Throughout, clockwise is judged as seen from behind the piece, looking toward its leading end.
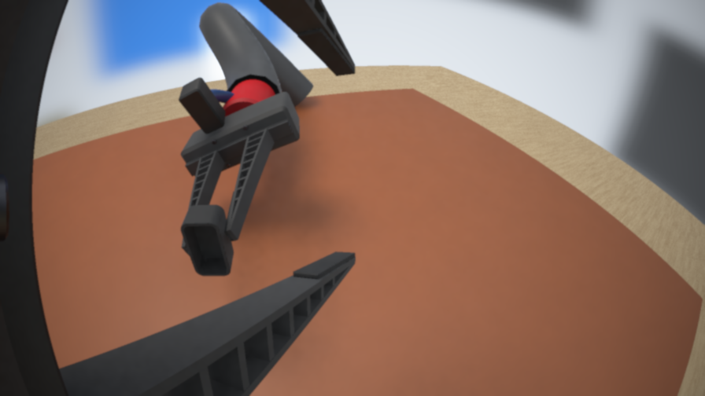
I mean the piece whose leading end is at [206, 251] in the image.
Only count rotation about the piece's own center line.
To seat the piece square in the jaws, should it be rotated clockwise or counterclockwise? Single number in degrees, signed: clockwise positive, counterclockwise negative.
21.4

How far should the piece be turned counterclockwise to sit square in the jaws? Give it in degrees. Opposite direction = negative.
-21.4

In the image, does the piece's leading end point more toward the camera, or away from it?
toward
